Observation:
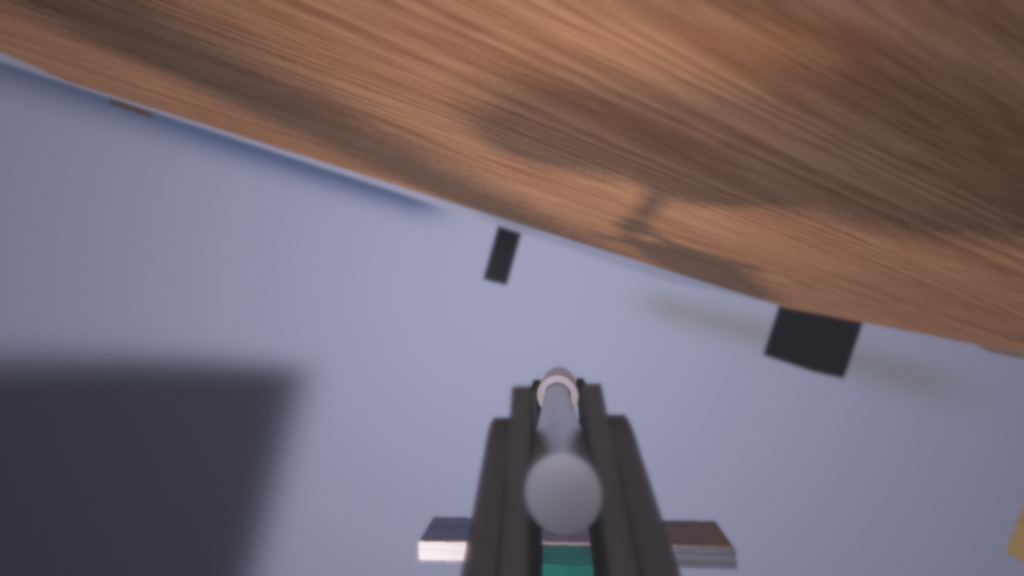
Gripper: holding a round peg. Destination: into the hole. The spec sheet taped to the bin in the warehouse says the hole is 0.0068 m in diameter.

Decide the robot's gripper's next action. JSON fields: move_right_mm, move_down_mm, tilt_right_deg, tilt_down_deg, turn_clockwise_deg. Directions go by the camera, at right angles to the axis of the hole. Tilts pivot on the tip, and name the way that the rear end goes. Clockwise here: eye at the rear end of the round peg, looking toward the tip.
{"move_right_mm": 0.1, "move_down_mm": 0.1, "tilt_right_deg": -1, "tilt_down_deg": 1, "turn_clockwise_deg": 0}
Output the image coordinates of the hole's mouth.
(557, 395)
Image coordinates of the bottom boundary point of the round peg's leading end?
(557, 413)
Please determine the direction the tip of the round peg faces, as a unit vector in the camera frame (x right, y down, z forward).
[0.11, 0.16, 0.98]
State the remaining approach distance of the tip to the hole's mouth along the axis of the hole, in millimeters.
Can't tell exactly when looking along the axis: about 0 to 11 mm. A look from the side would help.
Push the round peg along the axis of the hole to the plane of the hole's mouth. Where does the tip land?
(557, 394)
